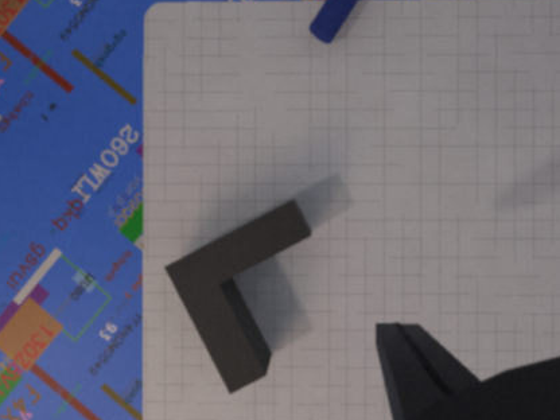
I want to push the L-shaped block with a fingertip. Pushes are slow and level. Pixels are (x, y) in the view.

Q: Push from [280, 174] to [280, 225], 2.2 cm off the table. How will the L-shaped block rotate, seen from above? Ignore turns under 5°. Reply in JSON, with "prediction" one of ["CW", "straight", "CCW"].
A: {"prediction": "CW"}
